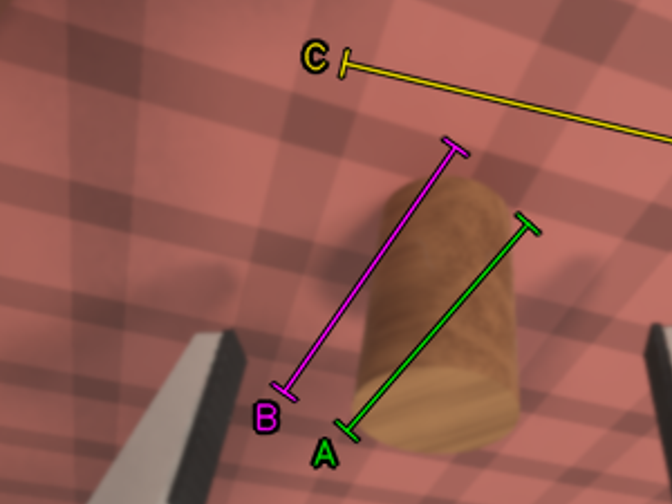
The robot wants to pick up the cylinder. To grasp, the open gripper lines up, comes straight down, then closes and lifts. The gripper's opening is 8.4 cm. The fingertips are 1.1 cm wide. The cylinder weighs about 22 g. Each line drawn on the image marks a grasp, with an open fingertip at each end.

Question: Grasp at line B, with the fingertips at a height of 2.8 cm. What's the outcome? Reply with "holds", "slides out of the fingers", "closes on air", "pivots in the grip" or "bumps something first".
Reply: slides out of the fingers
